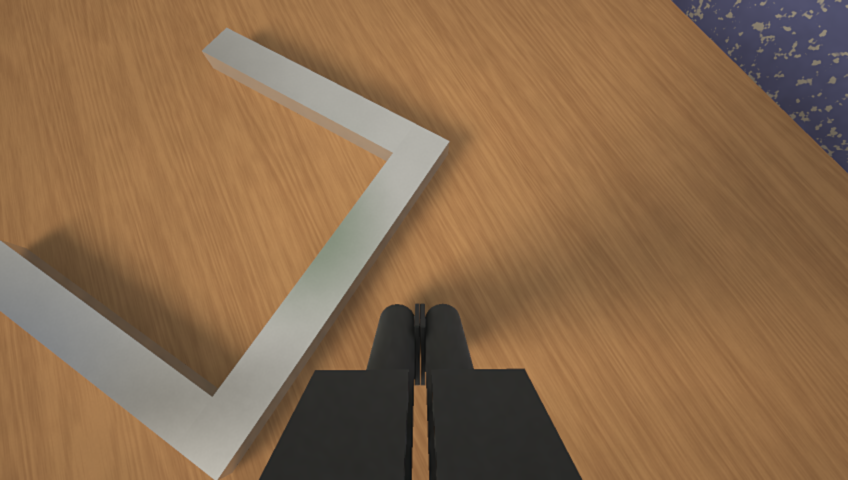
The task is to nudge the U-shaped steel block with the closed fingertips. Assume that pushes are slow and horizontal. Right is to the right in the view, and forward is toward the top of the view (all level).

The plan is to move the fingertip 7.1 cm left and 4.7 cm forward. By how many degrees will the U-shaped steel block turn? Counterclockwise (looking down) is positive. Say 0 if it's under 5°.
0

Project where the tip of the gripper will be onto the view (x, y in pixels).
[256, 218]

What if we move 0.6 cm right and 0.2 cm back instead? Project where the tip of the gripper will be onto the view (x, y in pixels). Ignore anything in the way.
[436, 333]
